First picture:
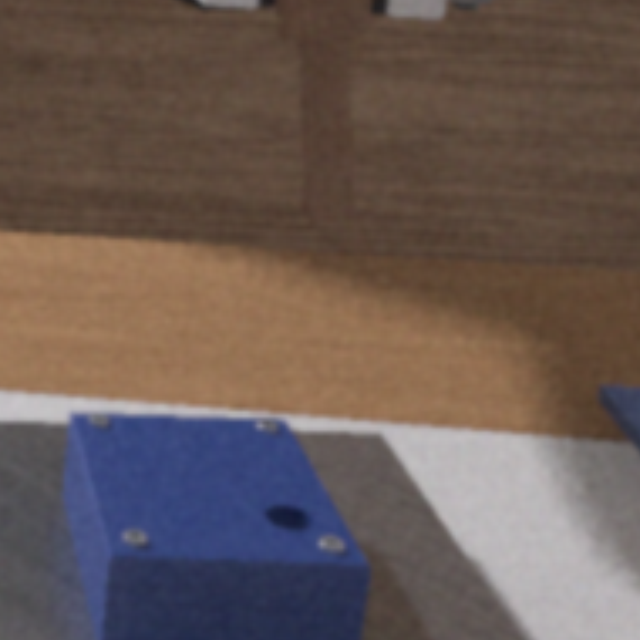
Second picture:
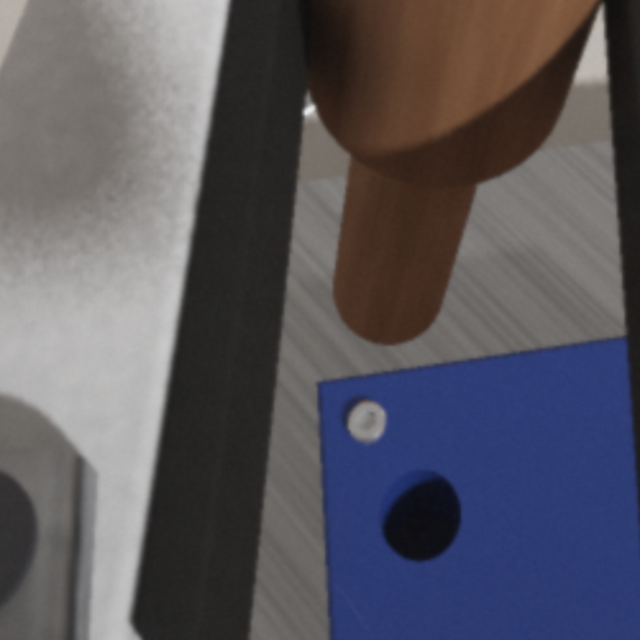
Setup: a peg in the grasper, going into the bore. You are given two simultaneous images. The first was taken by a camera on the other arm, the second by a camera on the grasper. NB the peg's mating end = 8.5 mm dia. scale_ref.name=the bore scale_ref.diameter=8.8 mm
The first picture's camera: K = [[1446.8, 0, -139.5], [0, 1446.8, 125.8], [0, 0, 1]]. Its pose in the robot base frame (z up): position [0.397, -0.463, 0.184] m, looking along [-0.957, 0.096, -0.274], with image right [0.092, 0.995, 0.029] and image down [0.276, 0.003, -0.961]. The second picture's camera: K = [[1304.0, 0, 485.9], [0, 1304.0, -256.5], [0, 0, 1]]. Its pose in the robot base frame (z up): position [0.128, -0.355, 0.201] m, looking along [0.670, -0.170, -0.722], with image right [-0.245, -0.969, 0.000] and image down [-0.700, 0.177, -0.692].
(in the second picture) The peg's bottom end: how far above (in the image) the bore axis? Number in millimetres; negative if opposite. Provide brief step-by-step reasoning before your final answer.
Tip at (388,287), bore at (420,514)
Gap along the axis ≈ 60.4 mm
Pushed straight in, it lands at (418,503)
Its miss has a component of 11.1 px toward the top of the picture
Scale that way ≈ 10.39 px/mm
Offset = 11.1 / 10.39 = 1.1 mm
Answer: 1.1

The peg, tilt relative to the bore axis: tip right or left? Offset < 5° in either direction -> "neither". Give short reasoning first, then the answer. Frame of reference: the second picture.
Tip at (388,287)
30 mm back along its center line: (432,88)
If it were straight, that would be at (361,87)
The difference has a component of 70.4 px right
At about 16.96 px/mm, that's 70.4 / 16.96 = 4.2 mm
Its upper end leans asin(4.2 / 30) = 8° that way, so its tip points left
Answer: Left

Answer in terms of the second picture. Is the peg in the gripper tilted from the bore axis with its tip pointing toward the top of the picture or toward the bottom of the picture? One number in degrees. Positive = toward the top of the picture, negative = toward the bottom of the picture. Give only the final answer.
0
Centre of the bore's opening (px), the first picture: (288,517)
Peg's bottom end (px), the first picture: (329,214)
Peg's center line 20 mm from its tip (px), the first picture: (326,104)
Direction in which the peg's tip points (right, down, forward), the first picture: [0.11, 0.96, 0.26]
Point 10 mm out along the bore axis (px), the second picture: (417,488)
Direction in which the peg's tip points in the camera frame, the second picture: [-0.14, 0.69, 0.71]
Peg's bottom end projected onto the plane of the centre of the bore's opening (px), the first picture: (290,520)
